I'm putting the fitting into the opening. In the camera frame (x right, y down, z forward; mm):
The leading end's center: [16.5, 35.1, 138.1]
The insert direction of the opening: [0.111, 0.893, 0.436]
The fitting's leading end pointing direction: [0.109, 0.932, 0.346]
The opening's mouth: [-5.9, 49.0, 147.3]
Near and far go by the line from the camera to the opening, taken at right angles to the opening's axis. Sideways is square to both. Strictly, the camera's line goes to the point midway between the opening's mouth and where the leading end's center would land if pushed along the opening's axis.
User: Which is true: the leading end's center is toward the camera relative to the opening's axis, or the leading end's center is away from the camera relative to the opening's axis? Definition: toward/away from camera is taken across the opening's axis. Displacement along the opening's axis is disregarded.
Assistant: Toward
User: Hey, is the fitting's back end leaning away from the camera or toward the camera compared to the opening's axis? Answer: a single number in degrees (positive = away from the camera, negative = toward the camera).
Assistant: 6
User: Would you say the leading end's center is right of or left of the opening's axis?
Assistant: Right
